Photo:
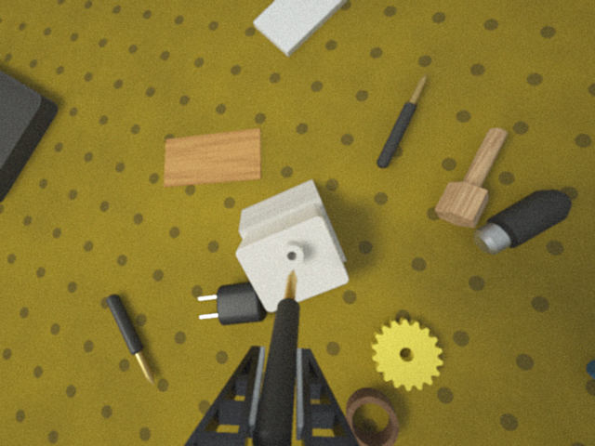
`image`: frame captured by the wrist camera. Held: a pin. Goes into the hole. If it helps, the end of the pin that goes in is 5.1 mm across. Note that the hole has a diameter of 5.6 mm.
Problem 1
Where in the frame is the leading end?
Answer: (293, 270)
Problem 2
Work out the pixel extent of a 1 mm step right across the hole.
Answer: 1.8
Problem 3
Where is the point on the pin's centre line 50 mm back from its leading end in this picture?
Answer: (282, 353)
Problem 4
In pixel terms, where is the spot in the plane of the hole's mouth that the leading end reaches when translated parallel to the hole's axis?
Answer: (293, 257)
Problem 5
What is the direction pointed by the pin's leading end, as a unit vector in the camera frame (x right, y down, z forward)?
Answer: [0.05, -0.36, 0.93]
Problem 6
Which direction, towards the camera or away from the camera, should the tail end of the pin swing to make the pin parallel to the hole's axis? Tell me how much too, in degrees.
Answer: Towards, 4°
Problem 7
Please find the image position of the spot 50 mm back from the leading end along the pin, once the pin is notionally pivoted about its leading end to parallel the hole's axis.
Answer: (292, 345)
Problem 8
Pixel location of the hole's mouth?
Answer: (291, 256)
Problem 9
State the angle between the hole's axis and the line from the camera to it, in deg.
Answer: 25°
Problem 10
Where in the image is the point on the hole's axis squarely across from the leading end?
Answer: (291, 269)
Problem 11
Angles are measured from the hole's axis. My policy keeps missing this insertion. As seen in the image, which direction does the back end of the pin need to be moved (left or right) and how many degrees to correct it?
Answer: Right, 3 degrees
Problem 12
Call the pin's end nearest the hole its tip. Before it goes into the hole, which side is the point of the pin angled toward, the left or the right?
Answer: It's angled toward the right.
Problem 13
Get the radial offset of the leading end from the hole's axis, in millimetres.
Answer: 0.9 mm
